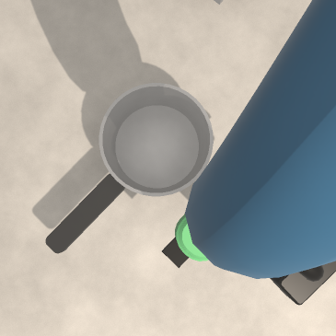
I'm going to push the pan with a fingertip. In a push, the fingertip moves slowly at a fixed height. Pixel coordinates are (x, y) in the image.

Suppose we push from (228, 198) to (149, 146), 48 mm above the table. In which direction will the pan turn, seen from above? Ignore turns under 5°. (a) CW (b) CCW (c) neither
c
